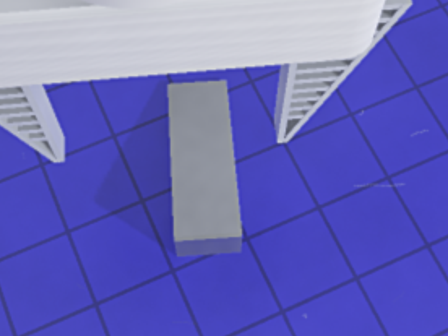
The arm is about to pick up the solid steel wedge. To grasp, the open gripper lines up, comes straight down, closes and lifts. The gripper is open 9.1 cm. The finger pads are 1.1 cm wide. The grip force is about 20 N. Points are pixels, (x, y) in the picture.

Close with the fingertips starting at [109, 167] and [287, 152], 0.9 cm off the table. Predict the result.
It's held firmly, and lifts cleanly.
